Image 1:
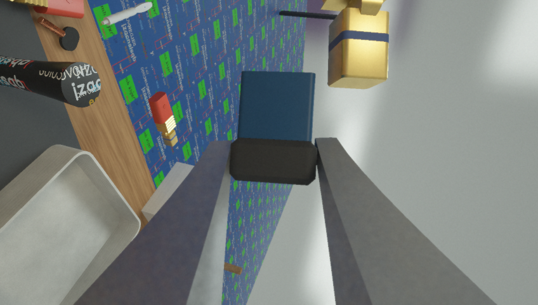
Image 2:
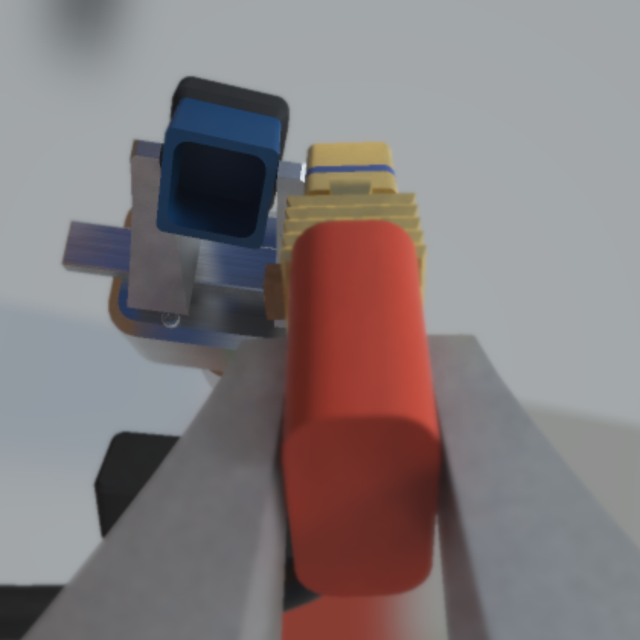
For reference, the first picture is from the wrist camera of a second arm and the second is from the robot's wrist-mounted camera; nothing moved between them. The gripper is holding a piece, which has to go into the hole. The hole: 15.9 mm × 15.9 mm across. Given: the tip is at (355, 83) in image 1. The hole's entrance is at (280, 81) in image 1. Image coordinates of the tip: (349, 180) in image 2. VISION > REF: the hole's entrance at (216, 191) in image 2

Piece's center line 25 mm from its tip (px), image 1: (358, 1)
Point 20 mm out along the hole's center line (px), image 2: (204, 242)
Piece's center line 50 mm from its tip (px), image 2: (356, 352)
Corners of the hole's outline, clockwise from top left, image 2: (174, 138), (268, 158), (253, 240), (166, 223)
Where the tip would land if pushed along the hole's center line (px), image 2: (348, 176)
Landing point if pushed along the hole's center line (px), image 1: (355, 91)

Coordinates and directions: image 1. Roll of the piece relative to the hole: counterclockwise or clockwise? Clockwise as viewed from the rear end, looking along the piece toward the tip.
Counterclockwise

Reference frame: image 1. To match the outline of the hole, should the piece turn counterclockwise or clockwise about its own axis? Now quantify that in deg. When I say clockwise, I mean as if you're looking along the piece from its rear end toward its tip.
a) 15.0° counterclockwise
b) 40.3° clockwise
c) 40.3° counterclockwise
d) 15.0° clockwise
d

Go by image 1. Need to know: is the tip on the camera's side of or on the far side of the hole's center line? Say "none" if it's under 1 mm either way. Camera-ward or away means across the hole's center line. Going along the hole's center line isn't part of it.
Far side

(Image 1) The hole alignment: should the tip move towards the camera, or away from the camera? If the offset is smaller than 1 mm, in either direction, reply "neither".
Towards

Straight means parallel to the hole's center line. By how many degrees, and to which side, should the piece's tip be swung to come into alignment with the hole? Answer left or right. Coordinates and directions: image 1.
1.7 degrees, left

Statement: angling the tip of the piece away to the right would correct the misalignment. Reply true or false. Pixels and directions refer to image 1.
false

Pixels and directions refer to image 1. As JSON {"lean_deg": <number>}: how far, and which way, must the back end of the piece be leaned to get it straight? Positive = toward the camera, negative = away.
{"lean_deg": -2.2}

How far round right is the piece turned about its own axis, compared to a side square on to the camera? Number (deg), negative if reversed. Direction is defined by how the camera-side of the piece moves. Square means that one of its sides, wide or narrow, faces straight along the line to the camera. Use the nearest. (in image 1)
+23.8

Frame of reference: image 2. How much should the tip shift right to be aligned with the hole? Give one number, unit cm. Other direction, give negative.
-2.31

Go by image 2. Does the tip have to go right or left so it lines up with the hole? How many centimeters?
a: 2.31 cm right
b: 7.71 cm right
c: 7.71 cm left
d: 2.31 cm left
d
